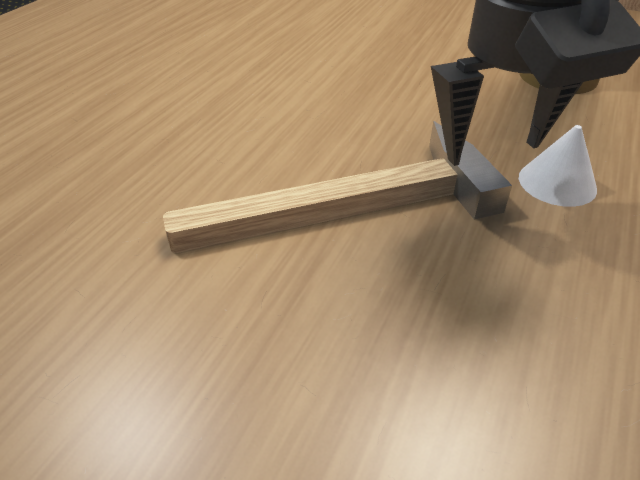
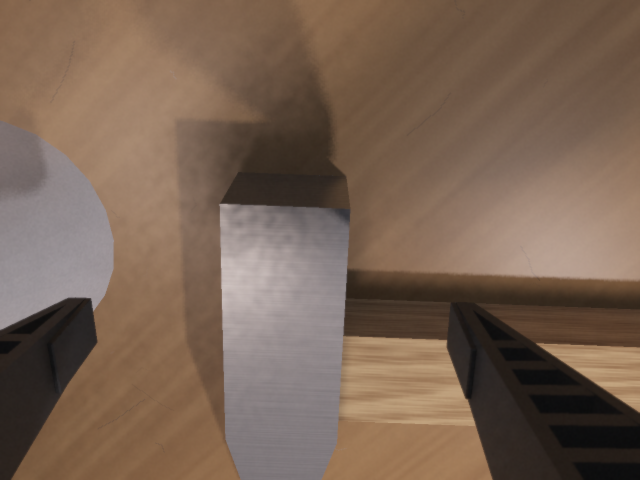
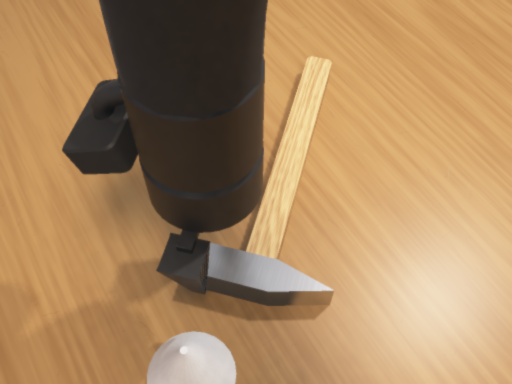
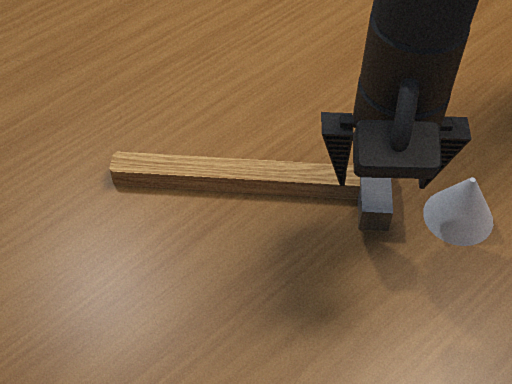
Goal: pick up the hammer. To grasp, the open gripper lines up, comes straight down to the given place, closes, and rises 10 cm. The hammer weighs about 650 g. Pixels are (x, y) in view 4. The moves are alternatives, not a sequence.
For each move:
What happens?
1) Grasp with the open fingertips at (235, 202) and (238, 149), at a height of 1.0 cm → It swings in the fingers, since they grip too far from its center of mass.
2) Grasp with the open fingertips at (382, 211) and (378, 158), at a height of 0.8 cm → A finger hits the hammer on the way in.
